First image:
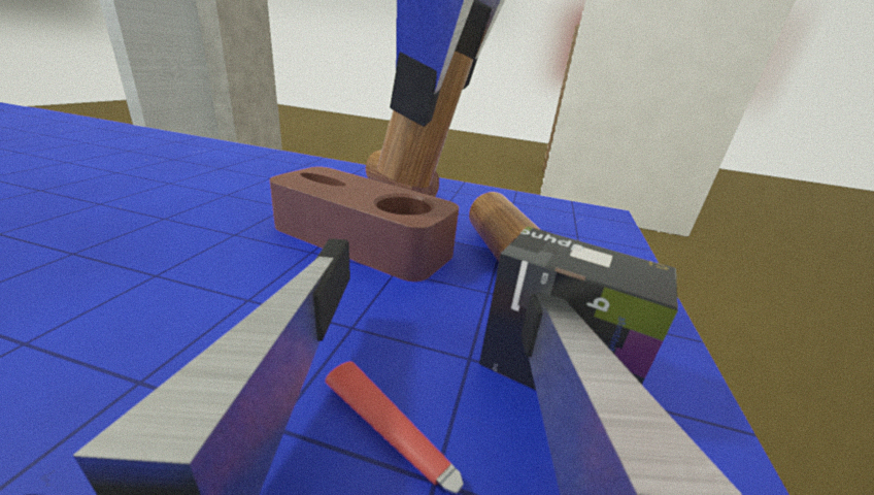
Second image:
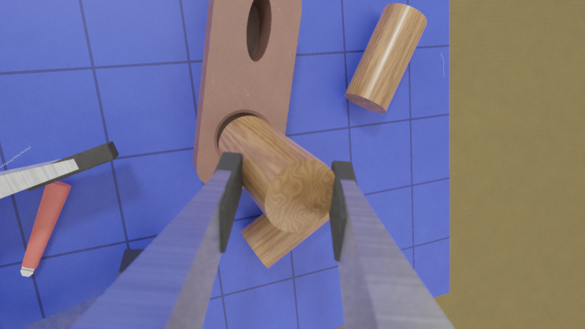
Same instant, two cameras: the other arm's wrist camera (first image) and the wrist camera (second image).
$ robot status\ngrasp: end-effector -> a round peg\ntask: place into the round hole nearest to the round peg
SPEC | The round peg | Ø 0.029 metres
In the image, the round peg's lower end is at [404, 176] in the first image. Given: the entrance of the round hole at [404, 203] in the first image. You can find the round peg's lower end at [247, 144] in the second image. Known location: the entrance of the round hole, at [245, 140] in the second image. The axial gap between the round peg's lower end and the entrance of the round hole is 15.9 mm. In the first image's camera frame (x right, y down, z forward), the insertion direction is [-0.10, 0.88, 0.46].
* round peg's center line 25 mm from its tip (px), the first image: [418, 128]
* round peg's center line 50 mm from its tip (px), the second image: [288, 183]
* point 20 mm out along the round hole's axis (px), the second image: [253, 144]
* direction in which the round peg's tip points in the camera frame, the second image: [-0.43, -0.36, 0.83]
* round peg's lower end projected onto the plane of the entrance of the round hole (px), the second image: [241, 140]
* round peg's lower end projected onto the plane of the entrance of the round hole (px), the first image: [402, 204]

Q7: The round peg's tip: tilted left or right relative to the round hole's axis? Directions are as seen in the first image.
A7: left

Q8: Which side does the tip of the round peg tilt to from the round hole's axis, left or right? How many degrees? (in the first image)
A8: left, 14°

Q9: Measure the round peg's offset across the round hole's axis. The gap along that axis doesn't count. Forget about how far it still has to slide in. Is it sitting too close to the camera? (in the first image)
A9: Yes

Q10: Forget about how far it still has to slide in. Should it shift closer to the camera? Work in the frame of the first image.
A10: No

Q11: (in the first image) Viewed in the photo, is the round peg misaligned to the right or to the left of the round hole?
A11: Left
